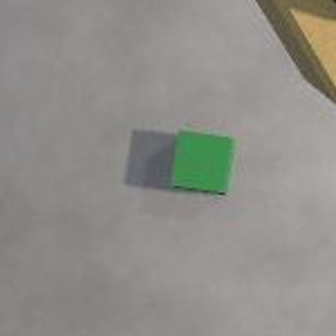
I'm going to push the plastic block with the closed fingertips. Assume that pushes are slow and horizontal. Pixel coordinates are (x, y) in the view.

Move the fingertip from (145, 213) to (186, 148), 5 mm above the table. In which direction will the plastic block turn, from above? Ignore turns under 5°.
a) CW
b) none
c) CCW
a
